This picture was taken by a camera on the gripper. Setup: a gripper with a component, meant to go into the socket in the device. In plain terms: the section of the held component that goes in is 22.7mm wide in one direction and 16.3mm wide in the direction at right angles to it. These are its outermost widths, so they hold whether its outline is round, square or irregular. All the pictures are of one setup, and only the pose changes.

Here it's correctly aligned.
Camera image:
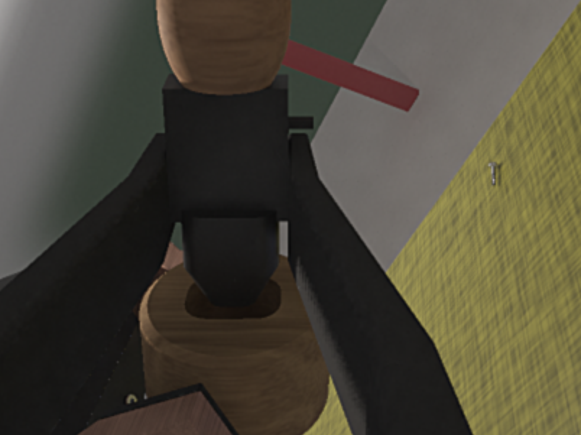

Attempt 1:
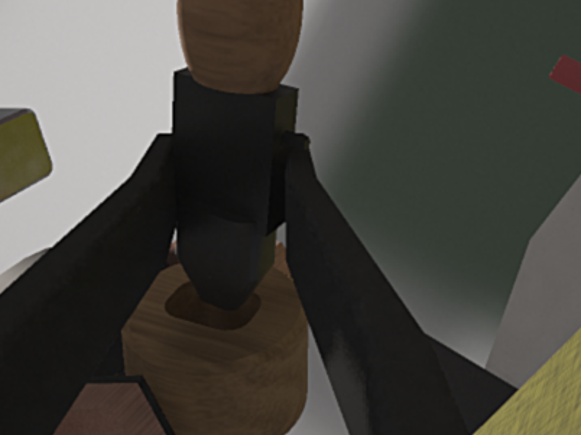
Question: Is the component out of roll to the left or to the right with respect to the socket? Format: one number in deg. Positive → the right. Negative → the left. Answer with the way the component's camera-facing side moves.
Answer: -7
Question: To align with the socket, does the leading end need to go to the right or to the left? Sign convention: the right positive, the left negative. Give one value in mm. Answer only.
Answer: -2.5
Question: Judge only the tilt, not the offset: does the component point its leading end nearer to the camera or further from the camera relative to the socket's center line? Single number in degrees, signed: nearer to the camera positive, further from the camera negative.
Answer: 1
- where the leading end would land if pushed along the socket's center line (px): (223, 313)
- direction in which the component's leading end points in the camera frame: [-0.09, 0.94, 0.33]
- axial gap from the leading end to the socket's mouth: 4.8 mm
